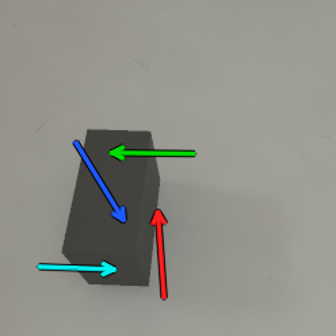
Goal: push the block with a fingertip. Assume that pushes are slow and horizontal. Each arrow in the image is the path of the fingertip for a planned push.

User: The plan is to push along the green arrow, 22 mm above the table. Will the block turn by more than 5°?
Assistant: Yes.
